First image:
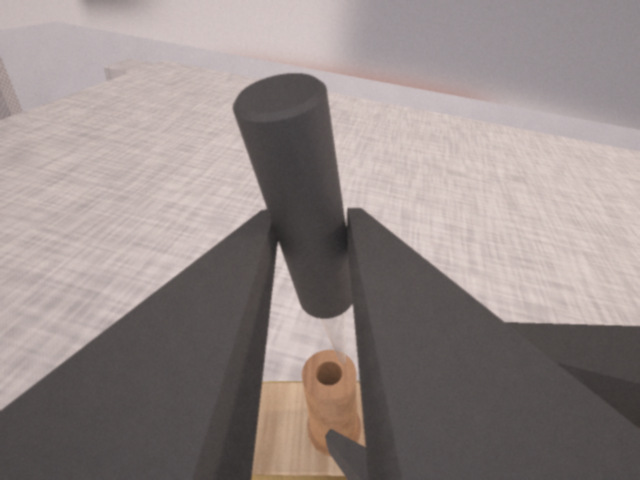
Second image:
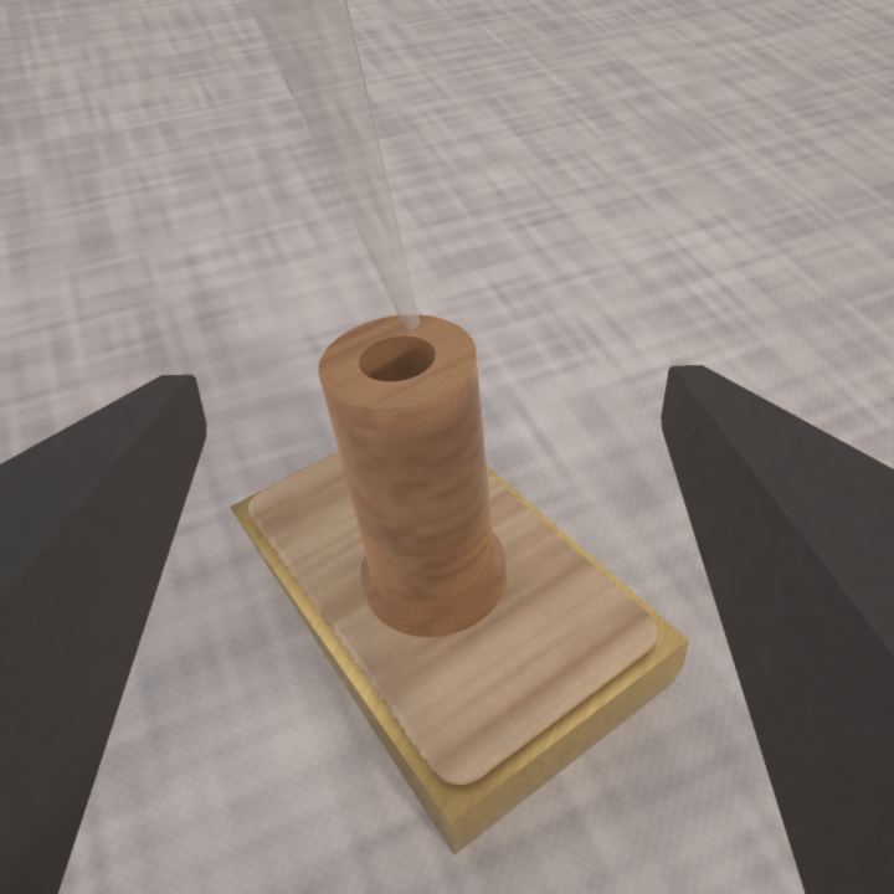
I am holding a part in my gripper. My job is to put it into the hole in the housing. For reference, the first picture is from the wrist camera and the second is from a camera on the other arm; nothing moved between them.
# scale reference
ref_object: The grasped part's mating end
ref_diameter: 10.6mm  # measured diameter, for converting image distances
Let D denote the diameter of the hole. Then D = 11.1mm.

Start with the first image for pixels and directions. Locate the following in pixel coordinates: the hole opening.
(328, 373)

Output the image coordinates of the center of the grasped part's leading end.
(343, 361)

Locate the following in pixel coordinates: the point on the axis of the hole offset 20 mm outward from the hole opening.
(326, 344)

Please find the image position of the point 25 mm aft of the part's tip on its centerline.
(335, 329)

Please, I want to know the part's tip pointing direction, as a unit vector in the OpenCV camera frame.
[0.16, 0.68, 0.72]

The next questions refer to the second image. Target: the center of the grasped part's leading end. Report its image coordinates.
(411, 324)

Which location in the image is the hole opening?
(397, 358)

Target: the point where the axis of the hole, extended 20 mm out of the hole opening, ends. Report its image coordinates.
(374, 228)

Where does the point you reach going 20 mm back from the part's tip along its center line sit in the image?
(361, 181)

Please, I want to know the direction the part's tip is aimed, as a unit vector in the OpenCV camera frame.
[0.26, 0.71, 0.65]

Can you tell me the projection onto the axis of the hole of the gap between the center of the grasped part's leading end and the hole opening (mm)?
8.6

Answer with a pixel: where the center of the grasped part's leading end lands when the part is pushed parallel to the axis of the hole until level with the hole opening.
(419, 377)

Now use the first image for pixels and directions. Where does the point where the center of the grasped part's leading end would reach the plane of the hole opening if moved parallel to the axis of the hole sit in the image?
(343, 373)

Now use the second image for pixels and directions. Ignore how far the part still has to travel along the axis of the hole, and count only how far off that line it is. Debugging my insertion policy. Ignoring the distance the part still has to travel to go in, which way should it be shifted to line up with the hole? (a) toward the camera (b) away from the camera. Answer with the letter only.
b

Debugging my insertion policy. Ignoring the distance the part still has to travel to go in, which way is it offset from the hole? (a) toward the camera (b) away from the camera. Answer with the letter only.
a

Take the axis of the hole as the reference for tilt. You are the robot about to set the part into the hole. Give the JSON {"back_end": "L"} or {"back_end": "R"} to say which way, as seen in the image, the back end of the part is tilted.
{"back_end": "L"}

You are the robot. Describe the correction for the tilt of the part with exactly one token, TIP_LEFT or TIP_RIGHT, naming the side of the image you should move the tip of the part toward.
TIP_LEFT

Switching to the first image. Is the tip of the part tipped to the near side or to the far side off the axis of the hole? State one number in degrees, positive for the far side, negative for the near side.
8
